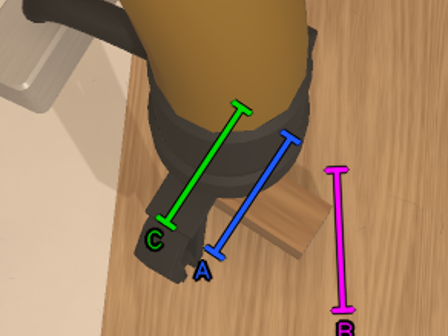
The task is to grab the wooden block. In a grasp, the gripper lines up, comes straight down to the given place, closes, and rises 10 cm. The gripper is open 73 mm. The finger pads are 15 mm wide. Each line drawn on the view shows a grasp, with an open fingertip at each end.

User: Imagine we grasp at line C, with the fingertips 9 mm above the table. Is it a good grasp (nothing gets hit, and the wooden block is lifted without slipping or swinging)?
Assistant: No
